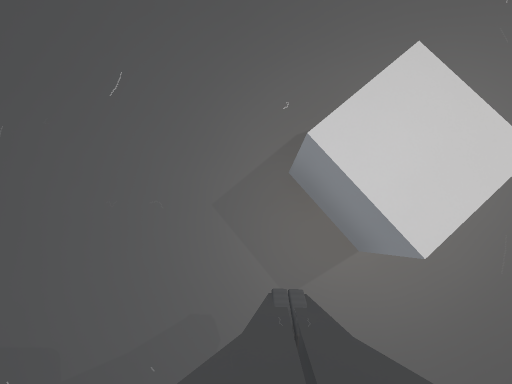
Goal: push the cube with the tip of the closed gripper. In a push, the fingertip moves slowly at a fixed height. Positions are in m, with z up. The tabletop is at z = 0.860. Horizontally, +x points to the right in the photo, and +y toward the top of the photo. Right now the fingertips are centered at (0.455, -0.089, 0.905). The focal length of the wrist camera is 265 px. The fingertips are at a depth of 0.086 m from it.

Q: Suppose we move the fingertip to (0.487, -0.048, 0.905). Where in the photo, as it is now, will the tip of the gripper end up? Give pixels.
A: (375, 186)

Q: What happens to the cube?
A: It slides along with almost no turn.
